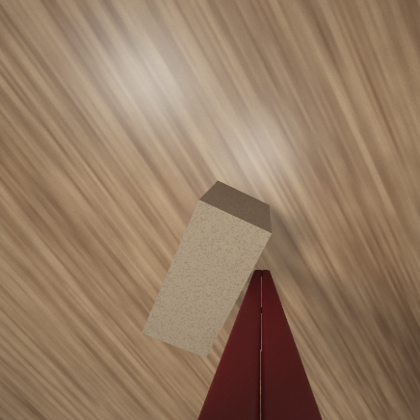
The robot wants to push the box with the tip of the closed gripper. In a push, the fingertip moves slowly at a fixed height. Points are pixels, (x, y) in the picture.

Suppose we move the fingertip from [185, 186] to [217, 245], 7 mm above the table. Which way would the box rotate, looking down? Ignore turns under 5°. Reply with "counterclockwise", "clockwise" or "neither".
clockwise
